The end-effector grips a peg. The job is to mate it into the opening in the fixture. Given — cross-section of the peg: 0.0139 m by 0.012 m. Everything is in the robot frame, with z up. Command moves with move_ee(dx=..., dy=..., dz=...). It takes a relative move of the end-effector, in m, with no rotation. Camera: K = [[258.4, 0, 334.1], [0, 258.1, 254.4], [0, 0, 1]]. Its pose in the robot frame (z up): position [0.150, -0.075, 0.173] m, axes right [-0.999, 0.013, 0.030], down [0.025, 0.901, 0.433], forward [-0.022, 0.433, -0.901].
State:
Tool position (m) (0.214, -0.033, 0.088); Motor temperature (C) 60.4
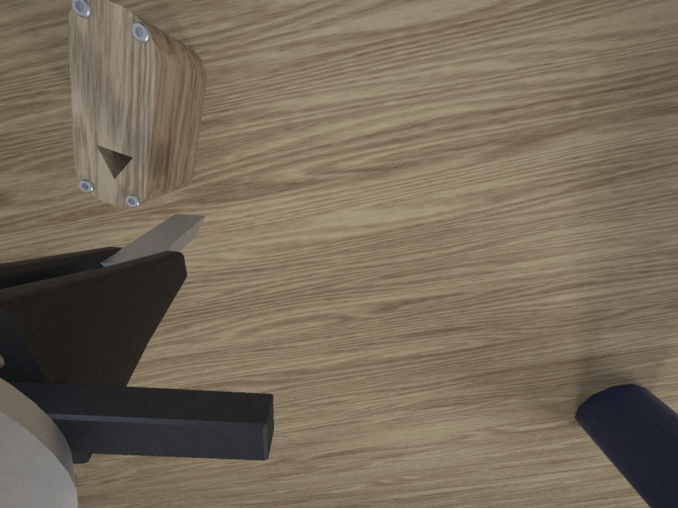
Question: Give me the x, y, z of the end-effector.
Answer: (0.214, -0.033, 0.088)
